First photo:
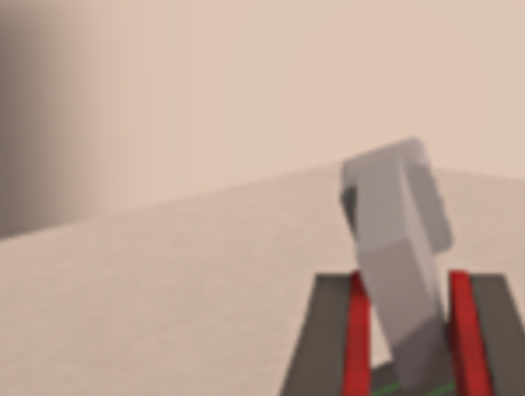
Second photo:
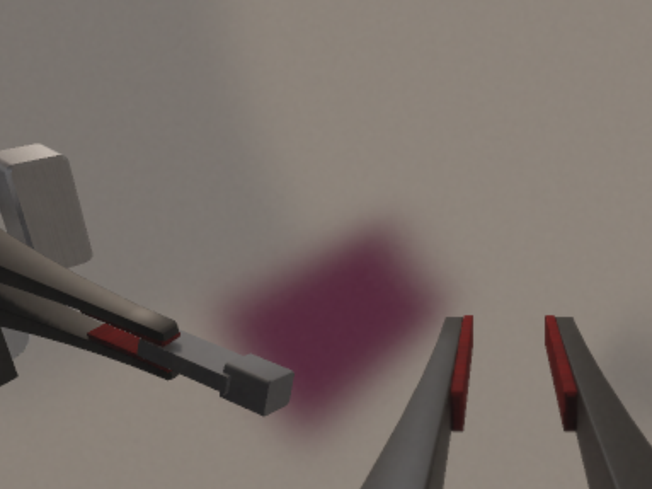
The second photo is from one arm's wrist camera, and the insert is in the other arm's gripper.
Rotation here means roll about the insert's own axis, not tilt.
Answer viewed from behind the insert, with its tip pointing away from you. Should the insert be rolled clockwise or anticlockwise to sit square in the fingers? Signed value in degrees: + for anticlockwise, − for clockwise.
-19
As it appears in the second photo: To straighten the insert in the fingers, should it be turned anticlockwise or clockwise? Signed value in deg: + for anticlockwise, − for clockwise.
+19
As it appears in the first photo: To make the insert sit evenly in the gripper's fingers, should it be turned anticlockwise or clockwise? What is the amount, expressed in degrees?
Clockwise, 19°
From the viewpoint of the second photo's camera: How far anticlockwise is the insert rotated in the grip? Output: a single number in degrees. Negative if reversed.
-19
